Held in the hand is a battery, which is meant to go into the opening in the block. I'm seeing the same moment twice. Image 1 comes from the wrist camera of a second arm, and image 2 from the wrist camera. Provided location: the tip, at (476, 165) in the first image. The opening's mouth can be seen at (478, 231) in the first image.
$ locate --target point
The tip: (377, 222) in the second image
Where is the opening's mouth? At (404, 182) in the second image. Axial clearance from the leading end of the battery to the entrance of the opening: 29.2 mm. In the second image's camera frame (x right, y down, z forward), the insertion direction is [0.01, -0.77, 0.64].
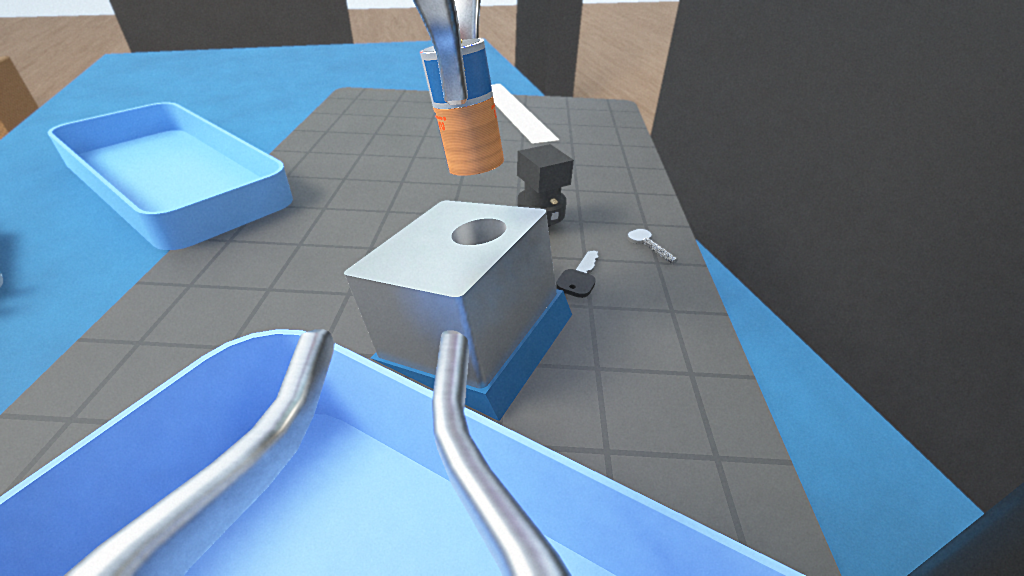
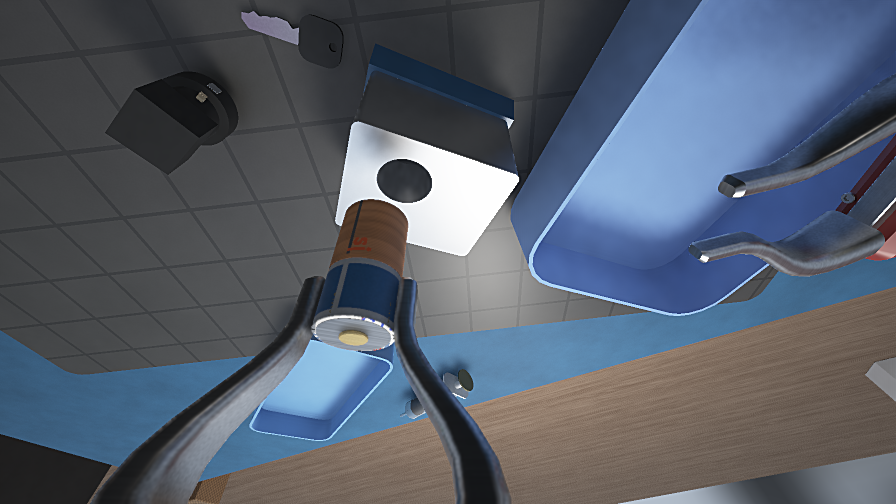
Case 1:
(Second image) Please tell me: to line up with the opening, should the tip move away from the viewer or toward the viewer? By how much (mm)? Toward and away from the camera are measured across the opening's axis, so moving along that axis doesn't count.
Away, 1 mm
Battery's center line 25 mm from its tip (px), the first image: (464, 108)
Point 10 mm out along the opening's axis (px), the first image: (474, 212)
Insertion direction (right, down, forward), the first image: [0.16, 0.82, 0.54]
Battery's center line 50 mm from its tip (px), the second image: (353, 335)
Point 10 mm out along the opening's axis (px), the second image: (402, 196)
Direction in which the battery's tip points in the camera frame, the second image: [0.01, -0.77, 0.64]
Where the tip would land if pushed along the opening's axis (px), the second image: (386, 177)
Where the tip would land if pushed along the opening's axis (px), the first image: (487, 222)
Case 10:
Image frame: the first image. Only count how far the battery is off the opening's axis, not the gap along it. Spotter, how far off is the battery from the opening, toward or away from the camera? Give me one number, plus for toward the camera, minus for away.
-7 mm
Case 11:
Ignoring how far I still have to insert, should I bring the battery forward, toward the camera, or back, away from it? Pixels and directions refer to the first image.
I should bring it forward.
